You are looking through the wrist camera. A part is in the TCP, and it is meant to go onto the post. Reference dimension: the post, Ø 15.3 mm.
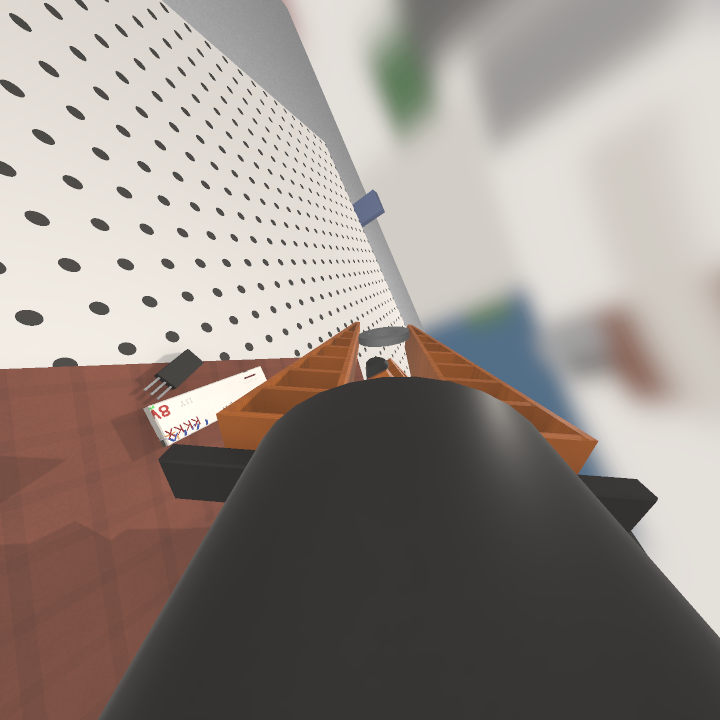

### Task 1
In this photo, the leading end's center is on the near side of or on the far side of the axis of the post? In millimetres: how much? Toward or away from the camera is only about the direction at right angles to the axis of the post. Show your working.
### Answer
Leading end at [384, 339], post at [376, 360]
Gap along the axis ≈ 13.1 mm
Pushed straight on, it lands at [384, 357]
Its miss has a component of 2.3 px to the far side
Scale that way ≈ 0.55 px/mm
Offset = 2.3 / 0.55 = 4.2 mm
Final answer: far side, 4.2 mm
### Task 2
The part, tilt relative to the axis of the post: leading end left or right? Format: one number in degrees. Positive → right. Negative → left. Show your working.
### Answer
Leading end at [384, 339]
10 mm back along its center line: [382, 324]
If it were straight, that would be at [383, 325]
The difference has a component of 1.6 px left
At about 1.53 px/mm, that's 1.6 / 1.53 = 1.0 mm
Its back end leans asin(1.0 / 10) = 6° that way, so its leading end points right
Final answer: 6
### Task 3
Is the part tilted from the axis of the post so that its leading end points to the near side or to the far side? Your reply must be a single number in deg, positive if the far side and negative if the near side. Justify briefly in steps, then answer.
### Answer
If it were straight, the part would be seen about 72° from end-on
It's seen about 76° from end-on
Its back end leans 76 - 72 = 4° to the far side, so its leading end points to the near side
Final answer: -4
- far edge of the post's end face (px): [376, 357]
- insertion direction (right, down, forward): [0.04, 0.92, 0.38]
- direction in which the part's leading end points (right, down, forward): [0.14, 0.94, 0.32]
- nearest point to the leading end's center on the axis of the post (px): [376, 341]
